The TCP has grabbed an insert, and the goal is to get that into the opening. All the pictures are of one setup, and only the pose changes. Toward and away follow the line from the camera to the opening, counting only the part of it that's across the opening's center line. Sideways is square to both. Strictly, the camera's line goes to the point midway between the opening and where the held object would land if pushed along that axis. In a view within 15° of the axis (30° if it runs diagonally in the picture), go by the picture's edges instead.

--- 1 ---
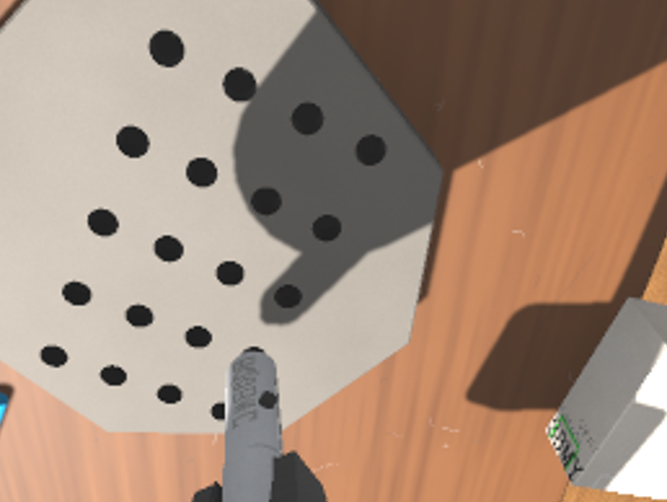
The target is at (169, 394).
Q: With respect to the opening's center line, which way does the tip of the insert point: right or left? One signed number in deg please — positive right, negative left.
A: -1

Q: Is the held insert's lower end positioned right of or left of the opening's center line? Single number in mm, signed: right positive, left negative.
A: 22.5
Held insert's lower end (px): (250, 359)
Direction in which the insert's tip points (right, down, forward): [-0.10, -0.59, 0.80]

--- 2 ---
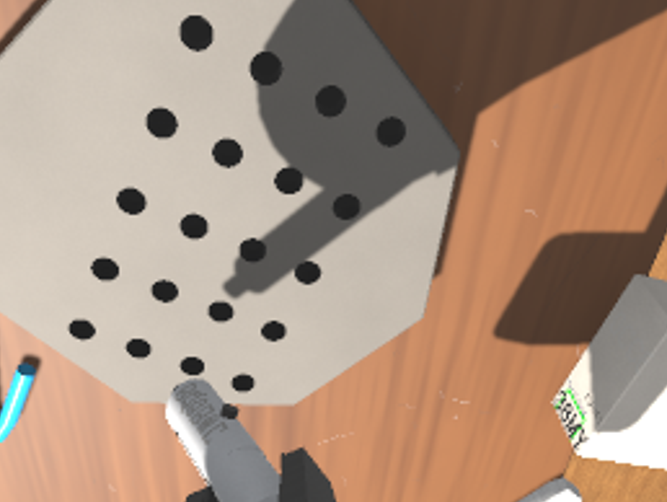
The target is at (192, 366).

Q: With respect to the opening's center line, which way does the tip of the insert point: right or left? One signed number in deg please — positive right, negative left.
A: -21

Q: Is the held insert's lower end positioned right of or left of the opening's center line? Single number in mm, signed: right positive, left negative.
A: -2.1
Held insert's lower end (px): (182, 393)
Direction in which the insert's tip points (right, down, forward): [-0.46, -0.41, 0.78]

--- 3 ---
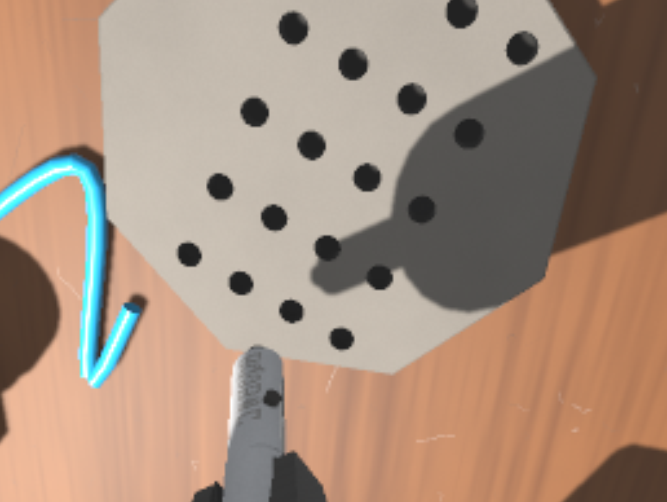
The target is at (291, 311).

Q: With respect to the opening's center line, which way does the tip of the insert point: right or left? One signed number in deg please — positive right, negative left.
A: -15

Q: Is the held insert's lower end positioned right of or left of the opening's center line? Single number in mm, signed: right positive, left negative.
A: -3.3
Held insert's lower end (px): (258, 354)
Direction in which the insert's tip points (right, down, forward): [-0.06, -0.62, 0.78]

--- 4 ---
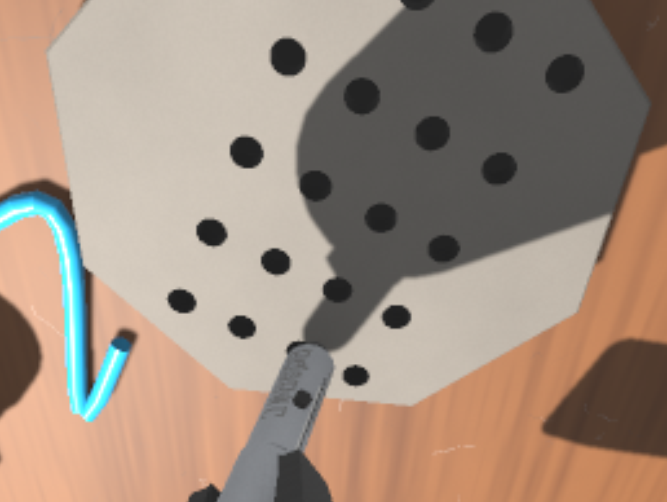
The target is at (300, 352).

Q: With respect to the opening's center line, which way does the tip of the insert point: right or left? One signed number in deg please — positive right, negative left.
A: 10

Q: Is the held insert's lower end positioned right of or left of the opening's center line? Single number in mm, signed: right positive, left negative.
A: 4.3
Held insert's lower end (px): (315, 350)
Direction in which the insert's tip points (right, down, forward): [0.24, -0.63, 0.74]

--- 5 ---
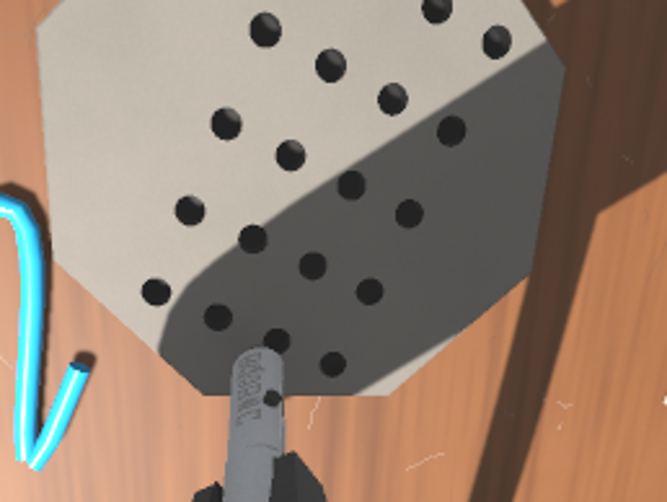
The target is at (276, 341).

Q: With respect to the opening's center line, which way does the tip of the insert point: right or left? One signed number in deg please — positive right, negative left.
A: 7

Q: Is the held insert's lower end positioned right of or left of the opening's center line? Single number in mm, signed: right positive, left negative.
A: -5.8
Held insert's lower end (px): (258, 354)
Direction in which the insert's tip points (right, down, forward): [-0.06, -0.62, 0.78]

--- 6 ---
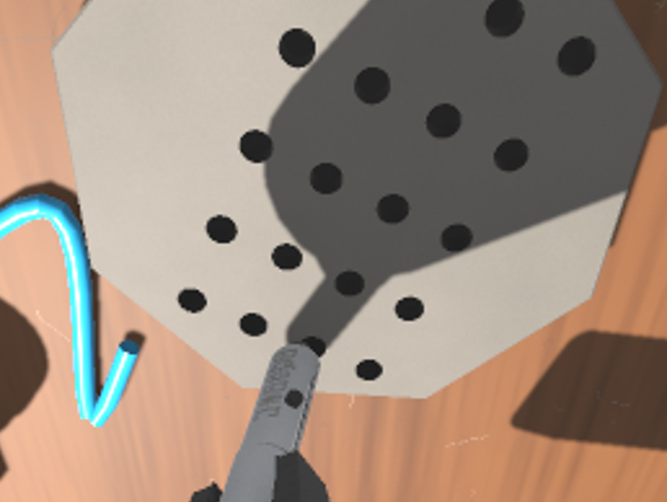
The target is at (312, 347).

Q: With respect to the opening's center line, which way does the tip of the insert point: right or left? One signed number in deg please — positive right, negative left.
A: 7

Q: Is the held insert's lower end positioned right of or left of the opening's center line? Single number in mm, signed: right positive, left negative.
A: -3.5
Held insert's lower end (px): (299, 350)
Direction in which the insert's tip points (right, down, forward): [0.16, -0.63, 0.76]

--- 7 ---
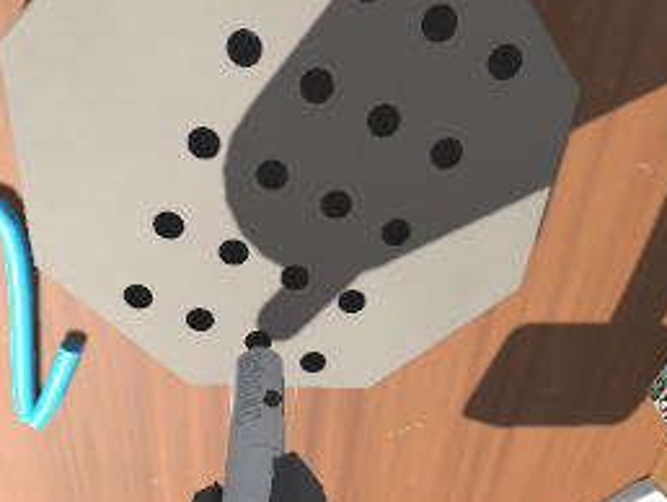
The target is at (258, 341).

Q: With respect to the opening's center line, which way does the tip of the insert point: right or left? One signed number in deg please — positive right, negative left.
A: 0

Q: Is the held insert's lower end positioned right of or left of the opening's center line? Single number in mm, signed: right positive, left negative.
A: 0.0
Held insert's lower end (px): (258, 354)
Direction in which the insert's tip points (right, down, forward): [-0.06, -0.62, 0.78]

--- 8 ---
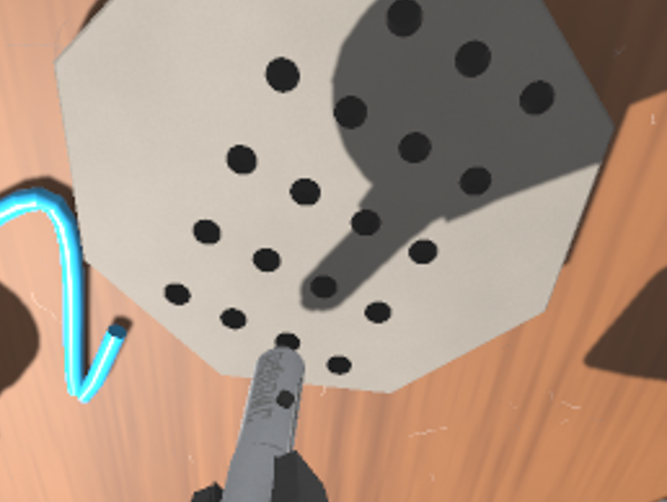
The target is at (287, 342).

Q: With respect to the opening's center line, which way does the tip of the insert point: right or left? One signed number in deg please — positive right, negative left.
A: 1

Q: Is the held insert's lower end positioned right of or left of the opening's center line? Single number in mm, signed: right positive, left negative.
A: -1.0
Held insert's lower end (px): (282, 354)
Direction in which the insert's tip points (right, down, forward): [0.07, -0.61, 0.79]
